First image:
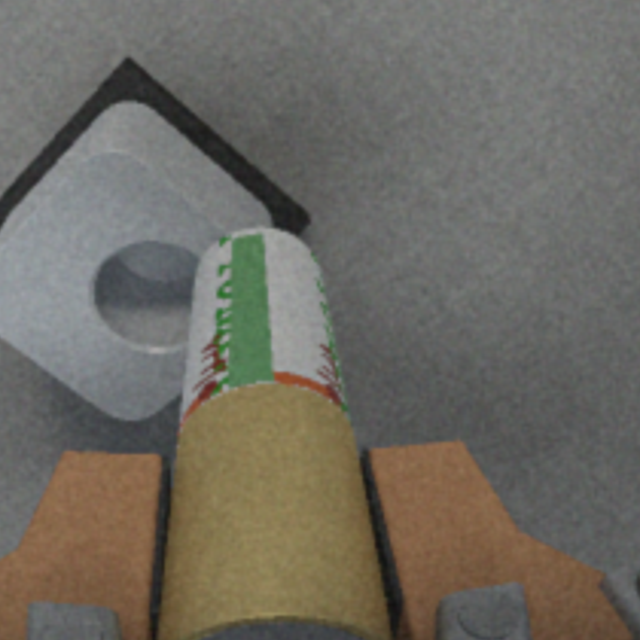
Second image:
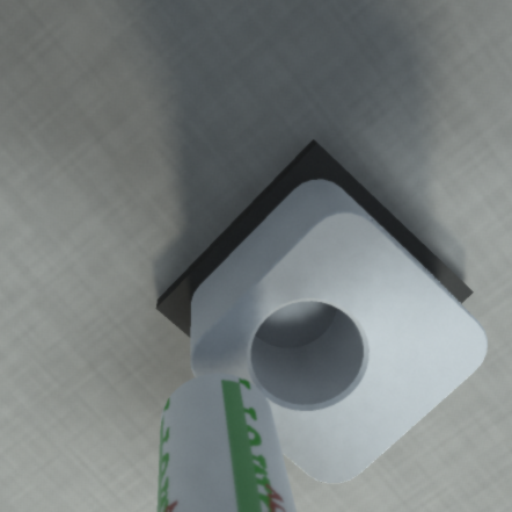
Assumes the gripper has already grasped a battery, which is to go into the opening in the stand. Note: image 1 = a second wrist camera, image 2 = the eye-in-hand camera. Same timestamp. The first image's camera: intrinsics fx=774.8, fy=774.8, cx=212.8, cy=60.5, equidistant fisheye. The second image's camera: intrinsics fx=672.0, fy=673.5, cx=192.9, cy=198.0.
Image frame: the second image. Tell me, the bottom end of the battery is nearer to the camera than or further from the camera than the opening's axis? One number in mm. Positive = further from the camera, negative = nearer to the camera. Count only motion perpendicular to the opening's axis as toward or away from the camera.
4.5
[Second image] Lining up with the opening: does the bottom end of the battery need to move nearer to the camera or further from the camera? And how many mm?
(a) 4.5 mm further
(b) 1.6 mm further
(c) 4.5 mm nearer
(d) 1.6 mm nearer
c
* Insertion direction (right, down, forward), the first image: [0.00, -0.24, 0.97]
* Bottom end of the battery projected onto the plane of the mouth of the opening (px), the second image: [215, 396]
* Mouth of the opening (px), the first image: [154, 299]
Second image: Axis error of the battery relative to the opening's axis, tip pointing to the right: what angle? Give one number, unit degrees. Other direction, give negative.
-1
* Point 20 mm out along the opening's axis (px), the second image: [330, 421]
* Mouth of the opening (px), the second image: [307, 355]
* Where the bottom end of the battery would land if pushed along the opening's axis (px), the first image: [255, 257]
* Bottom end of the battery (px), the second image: [216, 422]
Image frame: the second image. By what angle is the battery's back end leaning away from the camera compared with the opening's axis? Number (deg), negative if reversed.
1
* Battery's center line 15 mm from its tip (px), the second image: [223, 484]
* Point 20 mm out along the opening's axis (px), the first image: [144, 374]
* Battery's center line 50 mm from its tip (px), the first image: [270, 545]
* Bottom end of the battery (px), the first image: [258, 283]
